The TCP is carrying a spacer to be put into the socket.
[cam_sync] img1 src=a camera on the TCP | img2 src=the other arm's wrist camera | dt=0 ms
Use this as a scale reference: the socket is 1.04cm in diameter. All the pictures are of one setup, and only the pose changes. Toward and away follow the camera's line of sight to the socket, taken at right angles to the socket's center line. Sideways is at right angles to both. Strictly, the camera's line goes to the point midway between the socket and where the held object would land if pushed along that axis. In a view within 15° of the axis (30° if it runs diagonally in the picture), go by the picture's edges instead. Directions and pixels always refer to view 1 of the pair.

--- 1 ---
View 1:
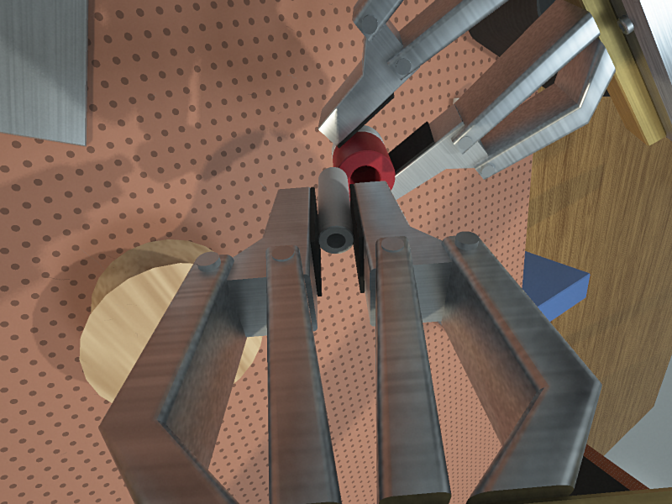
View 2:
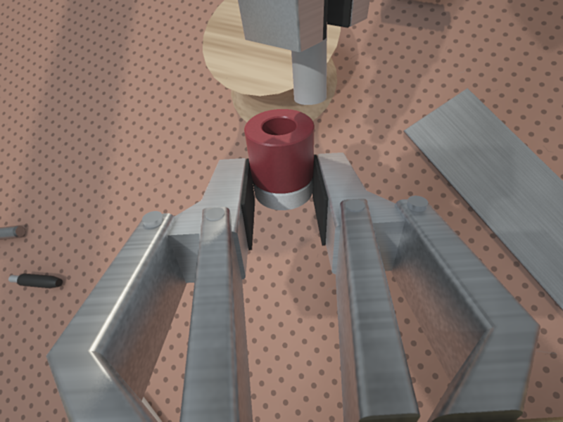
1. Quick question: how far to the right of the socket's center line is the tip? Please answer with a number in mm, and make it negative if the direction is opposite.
-10.8
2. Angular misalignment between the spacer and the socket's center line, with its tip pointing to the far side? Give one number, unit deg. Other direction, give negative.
-3
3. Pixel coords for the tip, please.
(332, 180)

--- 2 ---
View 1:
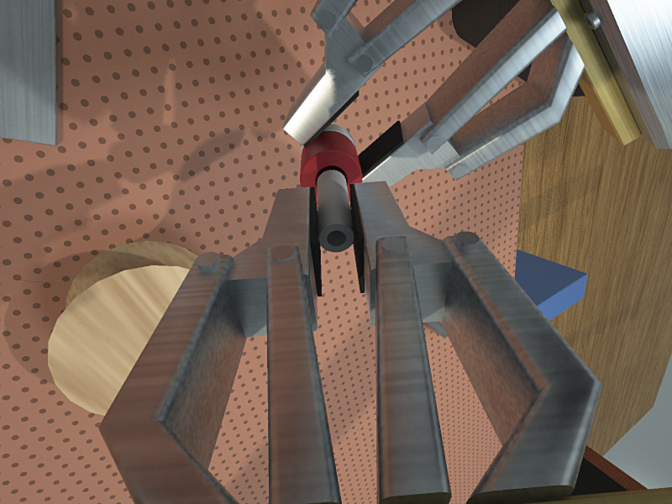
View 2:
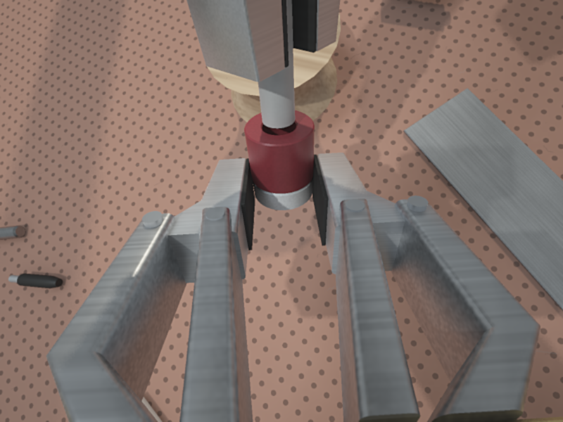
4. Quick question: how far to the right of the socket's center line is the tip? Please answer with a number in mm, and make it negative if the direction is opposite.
0.0
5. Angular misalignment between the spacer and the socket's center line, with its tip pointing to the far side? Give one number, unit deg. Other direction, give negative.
0
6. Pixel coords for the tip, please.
(331, 183)

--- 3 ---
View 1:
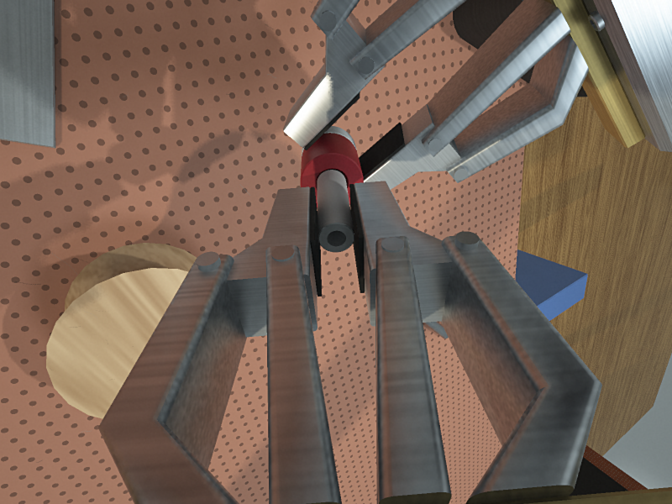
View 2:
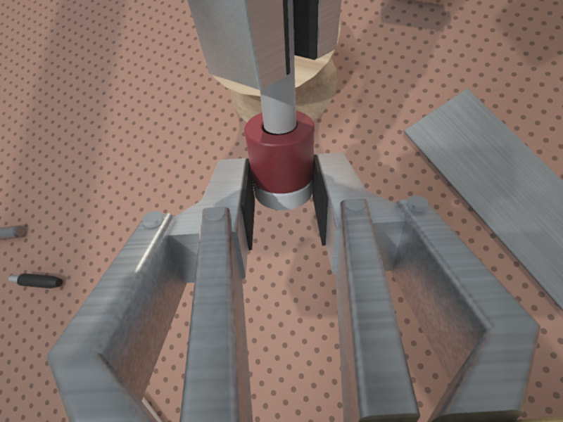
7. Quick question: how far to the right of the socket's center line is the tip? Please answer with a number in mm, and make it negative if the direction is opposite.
-0.2
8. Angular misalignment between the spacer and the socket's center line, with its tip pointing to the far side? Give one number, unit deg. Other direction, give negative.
0
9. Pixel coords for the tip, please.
(331, 183)

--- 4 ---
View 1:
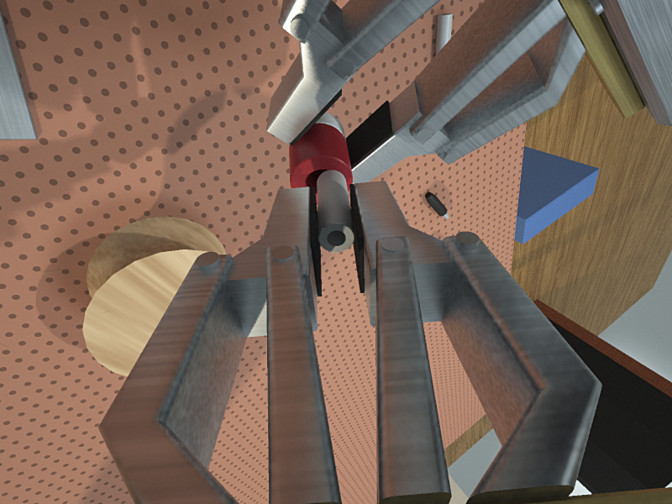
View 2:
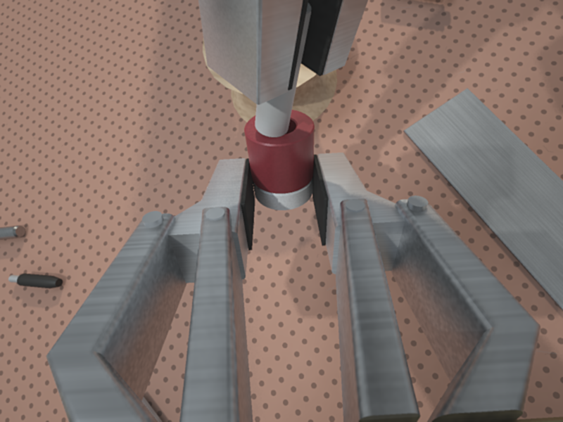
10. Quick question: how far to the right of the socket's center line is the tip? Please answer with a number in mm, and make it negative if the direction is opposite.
3.2
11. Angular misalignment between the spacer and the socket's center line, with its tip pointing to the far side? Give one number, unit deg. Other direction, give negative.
14
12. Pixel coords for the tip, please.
(331, 183)

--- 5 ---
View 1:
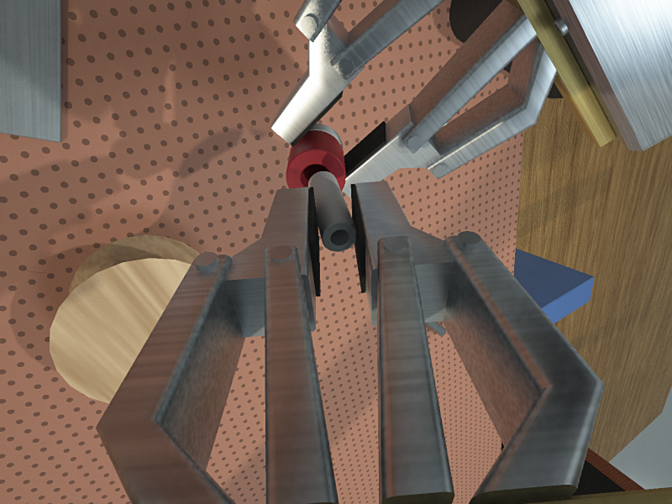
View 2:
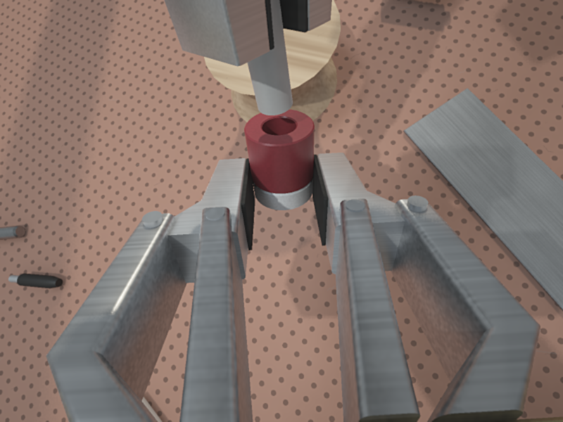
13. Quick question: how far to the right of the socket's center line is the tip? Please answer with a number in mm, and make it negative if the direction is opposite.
2.3
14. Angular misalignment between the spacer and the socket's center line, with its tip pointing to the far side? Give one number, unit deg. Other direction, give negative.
1
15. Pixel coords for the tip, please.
(322, 184)

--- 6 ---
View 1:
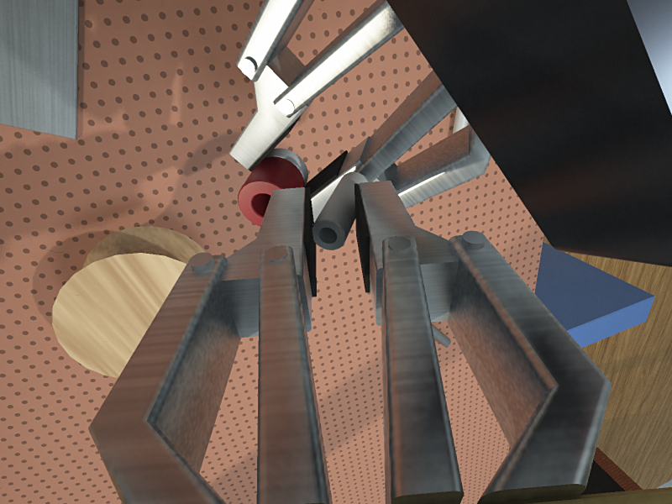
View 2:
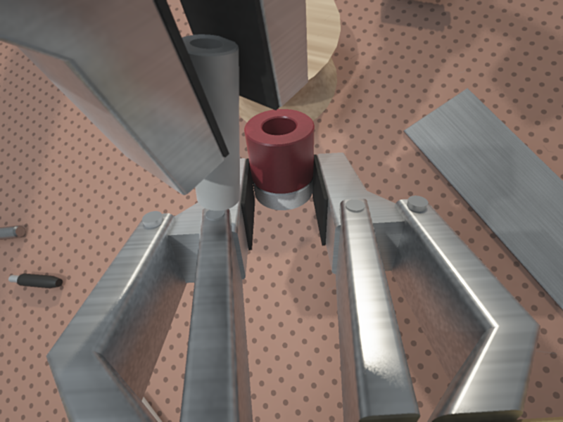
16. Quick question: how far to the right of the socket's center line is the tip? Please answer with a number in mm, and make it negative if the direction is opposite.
26.0
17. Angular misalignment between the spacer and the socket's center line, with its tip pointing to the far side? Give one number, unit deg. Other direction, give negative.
2
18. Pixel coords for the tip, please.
(354, 185)
